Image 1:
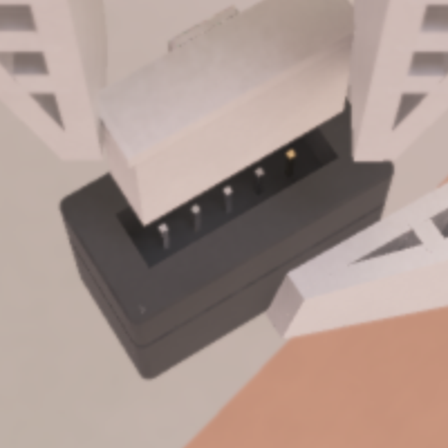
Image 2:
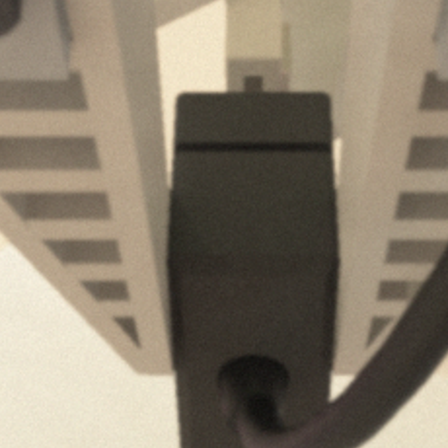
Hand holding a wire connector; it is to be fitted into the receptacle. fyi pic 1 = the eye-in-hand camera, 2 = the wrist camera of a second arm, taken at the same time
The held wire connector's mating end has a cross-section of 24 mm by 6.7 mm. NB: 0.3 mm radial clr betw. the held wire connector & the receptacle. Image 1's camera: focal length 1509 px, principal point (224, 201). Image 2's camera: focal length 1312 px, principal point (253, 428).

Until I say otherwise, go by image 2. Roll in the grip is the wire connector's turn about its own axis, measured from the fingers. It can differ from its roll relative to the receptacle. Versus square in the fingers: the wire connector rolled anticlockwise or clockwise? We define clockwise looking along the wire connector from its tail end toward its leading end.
Anticlockwise

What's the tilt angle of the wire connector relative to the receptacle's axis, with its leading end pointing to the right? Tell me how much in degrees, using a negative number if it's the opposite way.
0

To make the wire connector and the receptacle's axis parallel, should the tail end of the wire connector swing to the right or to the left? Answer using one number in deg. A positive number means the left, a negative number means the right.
0
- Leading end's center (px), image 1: (227, 142)
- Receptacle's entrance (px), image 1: (227, 185)
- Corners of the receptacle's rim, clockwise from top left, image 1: (114, 214), (303, 106), (339, 157), (149, 268)
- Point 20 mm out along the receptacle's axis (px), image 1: (227, 112)
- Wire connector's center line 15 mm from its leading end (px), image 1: (227, 80)
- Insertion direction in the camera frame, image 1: [0.00, 0.35, 0.94]
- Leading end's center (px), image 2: (253, 138)
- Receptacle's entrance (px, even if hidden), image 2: (253, 206)
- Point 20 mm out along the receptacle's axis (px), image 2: (253, 99)
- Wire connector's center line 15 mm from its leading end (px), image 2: (253, 63)
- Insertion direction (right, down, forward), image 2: [0.00, 0.79, -0.61]
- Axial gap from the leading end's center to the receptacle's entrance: 12.3 mm
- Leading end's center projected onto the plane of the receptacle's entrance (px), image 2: (253, 206)
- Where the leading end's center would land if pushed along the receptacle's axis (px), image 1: (227, 185)

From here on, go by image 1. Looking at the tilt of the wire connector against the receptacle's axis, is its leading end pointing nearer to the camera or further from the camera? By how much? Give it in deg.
0 deg
